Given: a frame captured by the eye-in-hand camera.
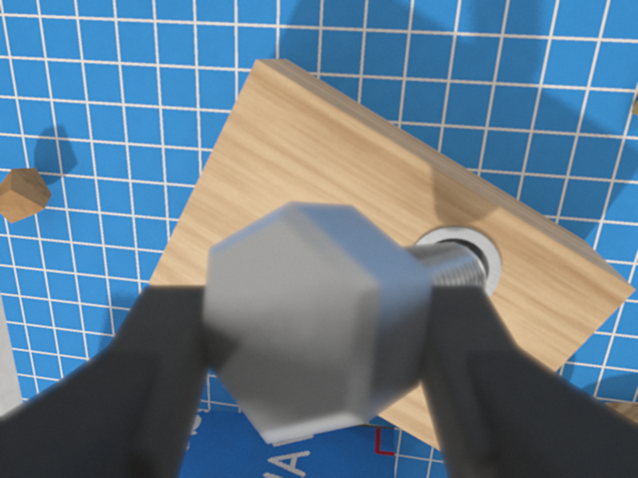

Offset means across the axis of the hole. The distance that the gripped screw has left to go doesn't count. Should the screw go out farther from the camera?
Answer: Yes

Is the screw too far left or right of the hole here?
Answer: left

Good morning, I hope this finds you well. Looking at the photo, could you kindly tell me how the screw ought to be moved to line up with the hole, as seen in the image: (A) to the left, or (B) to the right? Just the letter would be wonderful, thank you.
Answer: B

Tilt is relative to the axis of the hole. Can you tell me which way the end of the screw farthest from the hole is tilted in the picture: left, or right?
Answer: Left

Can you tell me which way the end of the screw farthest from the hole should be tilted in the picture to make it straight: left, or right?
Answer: Right

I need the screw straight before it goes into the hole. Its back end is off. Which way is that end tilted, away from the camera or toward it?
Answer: Toward the camera.

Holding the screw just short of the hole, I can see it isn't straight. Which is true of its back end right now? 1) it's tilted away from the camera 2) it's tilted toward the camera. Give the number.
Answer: 2
